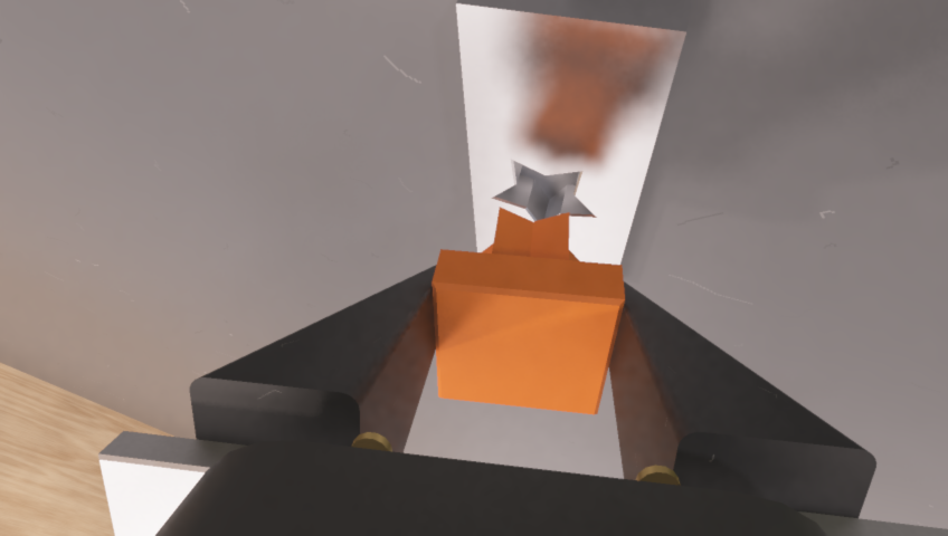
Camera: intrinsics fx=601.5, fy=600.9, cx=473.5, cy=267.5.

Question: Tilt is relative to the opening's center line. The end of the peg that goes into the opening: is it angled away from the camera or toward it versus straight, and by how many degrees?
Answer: Away from the camera, 18°
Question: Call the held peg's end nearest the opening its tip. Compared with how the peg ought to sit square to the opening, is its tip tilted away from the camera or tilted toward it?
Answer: Away from the camera
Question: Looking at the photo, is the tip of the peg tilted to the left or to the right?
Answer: To the left.
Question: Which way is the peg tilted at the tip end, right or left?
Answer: Left
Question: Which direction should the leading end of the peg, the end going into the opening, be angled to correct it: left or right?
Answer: right
